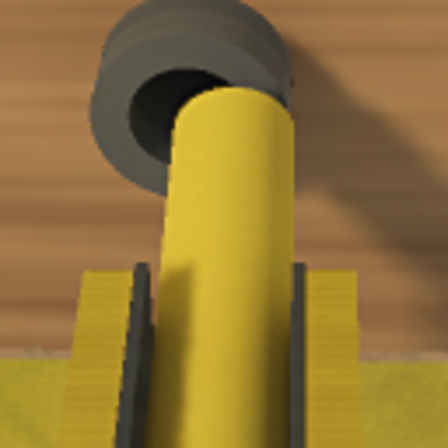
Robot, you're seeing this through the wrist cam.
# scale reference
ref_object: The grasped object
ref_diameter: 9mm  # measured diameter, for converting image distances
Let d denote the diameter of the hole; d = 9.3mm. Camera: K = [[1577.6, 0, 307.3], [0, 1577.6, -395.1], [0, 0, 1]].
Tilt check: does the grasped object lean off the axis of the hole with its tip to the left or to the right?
left

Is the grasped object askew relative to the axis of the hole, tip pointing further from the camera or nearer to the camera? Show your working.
If it were straight, the grasped object would be seen about 39° from end-on
It's seen about 46° from end-on
Its rear end leans 46 - 39 = 7° further from the camera, so its tip points nearer to the camera
Answer: nearer

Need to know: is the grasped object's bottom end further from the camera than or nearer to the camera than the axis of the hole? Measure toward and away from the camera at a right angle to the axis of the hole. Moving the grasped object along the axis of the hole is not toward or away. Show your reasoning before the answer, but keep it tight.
Tip at (234, 132), hole at (188, 119)
Gap along the axis ≈ 2.3 mm
Pushed straight in, it lands at (236, 112)
Its miss has a component of 13.1 px nearer to the camera
Scale that way ≈ 10.85 px/mm
Offset = 13.1 / 10.85 = 1.2 mm
Answer: nearer

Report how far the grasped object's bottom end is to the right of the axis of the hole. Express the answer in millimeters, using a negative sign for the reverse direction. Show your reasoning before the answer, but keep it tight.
Tip at (234, 132), hole at (188, 119)
Gap along the axis ≈ 2.3 mm
Pushed straight in, it lands at (236, 112)
Its miss has a component of 46.7 px to the right
Scale that way ≈ 13.12 px/mm
Offset = 46.7 / 13.12 = 3.6 mm
Answer: 3.6
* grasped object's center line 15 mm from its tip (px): (225, 303)
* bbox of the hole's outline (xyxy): [128, 68, 249, 168]
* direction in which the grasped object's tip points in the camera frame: [0.00, -0.46, 0.89]
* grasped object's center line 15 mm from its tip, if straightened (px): (216, 281)
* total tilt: 8°
